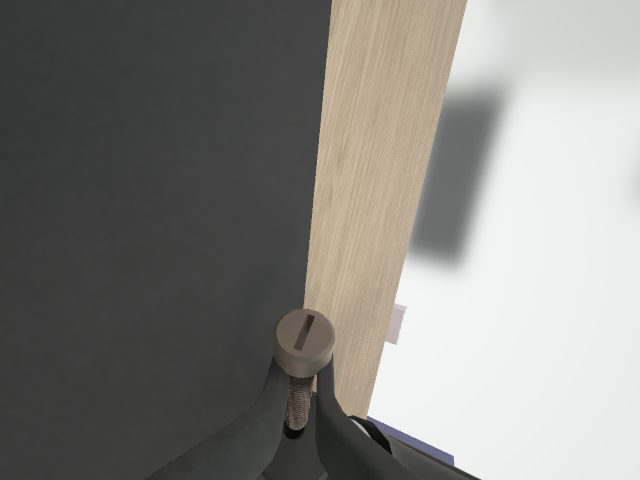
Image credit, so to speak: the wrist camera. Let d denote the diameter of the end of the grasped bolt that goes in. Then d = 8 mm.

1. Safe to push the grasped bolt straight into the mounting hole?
Not yet. Swing the grasped bolt's rear end 3 deg to the left and 16 deg toward the bottom of the picture, pivoting on its tip. Move the grasped bolt 0.0023 m to the left and 0.0007 m toward the bottom of the picture. Then slide it straight in.
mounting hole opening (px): (293, 426)
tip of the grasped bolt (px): (296, 417)
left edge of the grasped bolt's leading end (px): (285, 417)
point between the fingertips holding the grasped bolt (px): (304, 364)
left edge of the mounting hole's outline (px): (282, 426)
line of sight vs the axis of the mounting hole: 4 deg

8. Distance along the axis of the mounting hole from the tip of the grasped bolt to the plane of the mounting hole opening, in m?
Hard to tell when looking along the axis: about 0.0240 to 0.0400 m. A side view would settle it.
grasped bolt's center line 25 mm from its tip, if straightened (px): (294, 408)
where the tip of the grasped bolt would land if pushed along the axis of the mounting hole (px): (298, 424)
